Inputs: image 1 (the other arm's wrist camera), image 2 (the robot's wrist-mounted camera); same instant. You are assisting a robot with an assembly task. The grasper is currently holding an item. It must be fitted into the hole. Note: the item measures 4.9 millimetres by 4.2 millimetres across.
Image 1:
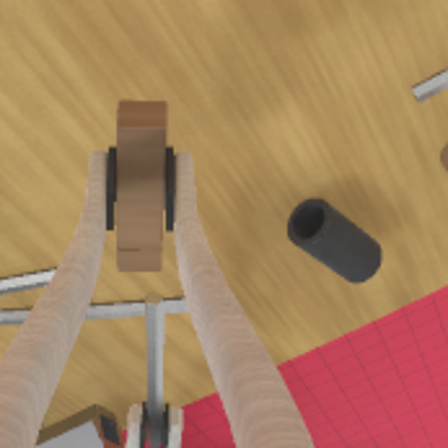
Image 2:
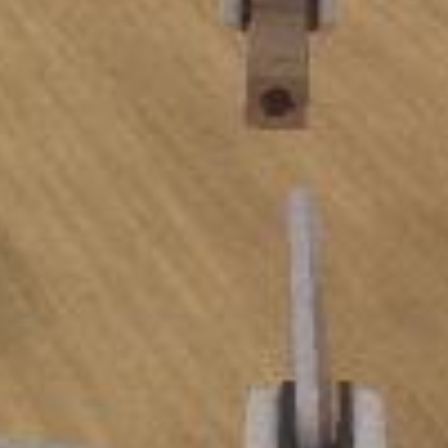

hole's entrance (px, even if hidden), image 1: (139, 257)
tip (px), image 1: (154, 298)
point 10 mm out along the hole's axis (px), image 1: (138, 287)
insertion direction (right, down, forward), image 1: [0.00, -0.78, -0.62]
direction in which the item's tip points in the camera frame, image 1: [-0.02, -0.76, -0.65]
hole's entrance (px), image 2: (276, 103)
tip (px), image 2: (300, 200)
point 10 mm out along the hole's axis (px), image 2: (275, 132)
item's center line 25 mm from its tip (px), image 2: (305, 300)
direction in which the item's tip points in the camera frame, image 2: [-0.01, -0.59, 0.81]
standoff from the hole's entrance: 20 mm
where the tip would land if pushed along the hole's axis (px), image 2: (300, 137)
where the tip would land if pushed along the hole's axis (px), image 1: (156, 239)
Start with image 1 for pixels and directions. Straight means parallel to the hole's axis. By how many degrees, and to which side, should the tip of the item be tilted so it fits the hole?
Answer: 2° to the right
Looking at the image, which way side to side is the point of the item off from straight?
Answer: Left
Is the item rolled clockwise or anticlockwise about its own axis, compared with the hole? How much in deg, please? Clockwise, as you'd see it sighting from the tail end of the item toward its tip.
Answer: Can't tell exactly from this view: somewhere between 14 deg clockwise and 21 deg anticlockwise. I'd look again from closer, or from another side.
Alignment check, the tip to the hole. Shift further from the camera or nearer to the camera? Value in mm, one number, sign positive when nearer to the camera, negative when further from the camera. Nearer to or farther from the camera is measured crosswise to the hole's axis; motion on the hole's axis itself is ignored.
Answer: 6
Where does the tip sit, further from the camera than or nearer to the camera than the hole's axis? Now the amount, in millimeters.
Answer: further, 6 mm
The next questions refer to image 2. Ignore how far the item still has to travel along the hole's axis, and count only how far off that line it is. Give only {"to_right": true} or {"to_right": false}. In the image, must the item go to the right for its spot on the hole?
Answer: {"to_right": false}
